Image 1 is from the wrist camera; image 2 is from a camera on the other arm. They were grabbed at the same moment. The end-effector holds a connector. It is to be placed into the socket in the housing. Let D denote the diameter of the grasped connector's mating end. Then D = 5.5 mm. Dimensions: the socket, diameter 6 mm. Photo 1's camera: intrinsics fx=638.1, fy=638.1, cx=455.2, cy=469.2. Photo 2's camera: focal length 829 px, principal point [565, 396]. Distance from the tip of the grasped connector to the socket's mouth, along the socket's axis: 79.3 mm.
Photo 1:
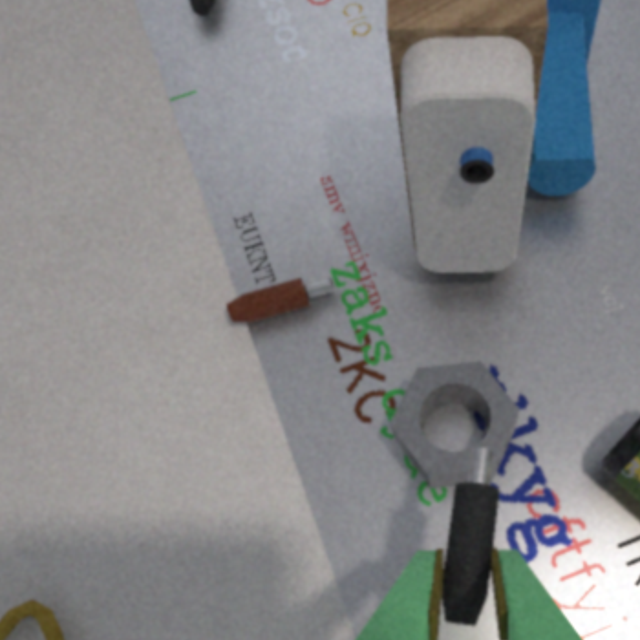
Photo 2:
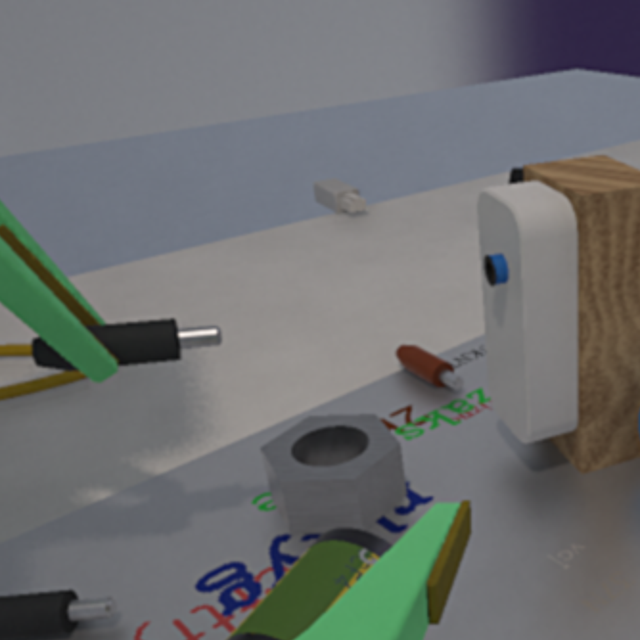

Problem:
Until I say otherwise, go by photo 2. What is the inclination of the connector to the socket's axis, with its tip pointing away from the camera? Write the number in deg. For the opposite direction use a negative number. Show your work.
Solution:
If it were straight, the connector would be seen about 88° from end-on
It's seen about 95° from end-on
Its back end leans 95 - 88 = 7° farther from the camera, so its tip points closer to the camera
Final answer: -7
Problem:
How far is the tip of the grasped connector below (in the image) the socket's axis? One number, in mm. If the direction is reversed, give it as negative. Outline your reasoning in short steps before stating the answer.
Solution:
Tip at [221, 335], socket at [489, 270]
Gap along the axis ≈ 79.3 mm
Pushed straight in, it lands at [490, 284]
Its miss has a component of 13.7 px down in the image
Scale that way ≈ 3.28 px/mm
Offset = 13.7 / 3.28 = 4.2 mm
Final answer: 4.2
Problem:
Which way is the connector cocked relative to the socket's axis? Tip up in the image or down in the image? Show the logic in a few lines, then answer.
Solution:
Tip at [221, 335]
30 mm back along its center line: [98, 346]
If it were straight, that would be at [98, 358]
The difference has a component of 11.3 px up in the image
At about 3.9 px/mm, that's 11.3 / 3.9 = 2.9 mm
Its back end leans asin(2.9 / 30) = 6° that way, so its tip points down in the image
Final answer: down
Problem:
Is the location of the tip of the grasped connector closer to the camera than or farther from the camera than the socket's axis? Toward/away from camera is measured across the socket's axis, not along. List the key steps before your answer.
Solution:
Photo 2: tip at [221, 335], socket at [489, 270]
Photo 1: tip at [482, 447], socket at [476, 172]
Let g be the gap along the axis, d the offset away from photo 2's camera, and s the offset downward in photo 2
s ≈ 4.2 mm
In photo 2 it looks 75.2 mm out along the axis: 0.94 g + 0.34 d = 75.2
In photo 1 it looks -0.1 mm across the axis (right is positive): -0.94 d + 0.34 s = -0.1
Solving: g = 79.4 mm, d = 1.6 mm
Final answer: farther
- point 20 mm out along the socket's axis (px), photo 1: [478, 234]
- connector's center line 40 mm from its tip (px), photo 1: [462, 604]
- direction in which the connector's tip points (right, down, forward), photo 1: [0.13, -0.95, 0.29]
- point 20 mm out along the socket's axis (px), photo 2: [427, 281]
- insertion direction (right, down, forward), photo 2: [0.89, -0.23, 0.39]
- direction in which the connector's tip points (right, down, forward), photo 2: [0.95, -0.12, 0.29]
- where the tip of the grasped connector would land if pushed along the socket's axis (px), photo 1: [476, 182]
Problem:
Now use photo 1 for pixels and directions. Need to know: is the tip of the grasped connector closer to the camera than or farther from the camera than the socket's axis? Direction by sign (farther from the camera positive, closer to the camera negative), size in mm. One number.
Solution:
4.5
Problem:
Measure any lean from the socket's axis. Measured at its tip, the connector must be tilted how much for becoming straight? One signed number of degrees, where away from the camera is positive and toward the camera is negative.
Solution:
-3°
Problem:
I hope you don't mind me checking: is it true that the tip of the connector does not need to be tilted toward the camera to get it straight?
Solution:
No
